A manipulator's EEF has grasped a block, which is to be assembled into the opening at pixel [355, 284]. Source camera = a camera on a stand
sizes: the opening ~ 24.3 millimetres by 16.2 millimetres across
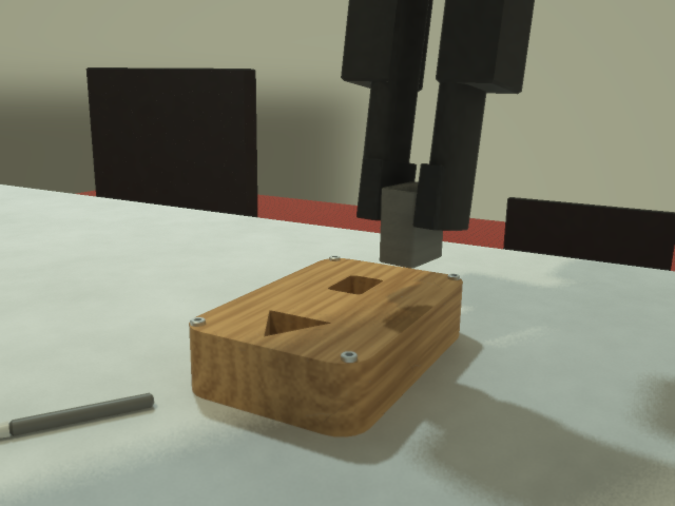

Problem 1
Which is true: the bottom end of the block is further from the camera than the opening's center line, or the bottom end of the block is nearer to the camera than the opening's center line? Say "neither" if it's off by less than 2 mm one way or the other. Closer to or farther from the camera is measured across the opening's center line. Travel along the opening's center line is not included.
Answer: nearer

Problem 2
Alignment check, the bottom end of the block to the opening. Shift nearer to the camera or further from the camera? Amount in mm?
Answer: 26.5 mm further

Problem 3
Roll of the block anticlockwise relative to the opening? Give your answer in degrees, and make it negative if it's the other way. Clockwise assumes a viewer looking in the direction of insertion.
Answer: -8.5

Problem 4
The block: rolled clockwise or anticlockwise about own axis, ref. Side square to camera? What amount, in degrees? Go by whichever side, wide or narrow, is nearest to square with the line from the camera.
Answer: 29.9 deg clockwise

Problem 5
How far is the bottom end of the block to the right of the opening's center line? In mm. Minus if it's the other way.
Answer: 22.1

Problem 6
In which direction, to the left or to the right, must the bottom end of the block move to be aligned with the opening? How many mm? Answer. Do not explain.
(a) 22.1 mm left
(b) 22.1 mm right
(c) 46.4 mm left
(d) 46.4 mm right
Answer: a
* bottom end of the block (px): (411, 259)
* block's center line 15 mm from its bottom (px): (412, 221)
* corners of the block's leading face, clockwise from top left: (378, 262), (409, 250), (442, 256), (412, 268)
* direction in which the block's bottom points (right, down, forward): [-0.02, 0.97, 0.25]
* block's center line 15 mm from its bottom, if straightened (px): (412, 221)
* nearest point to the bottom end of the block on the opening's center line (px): (356, 241)
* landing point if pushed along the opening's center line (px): (408, 306)
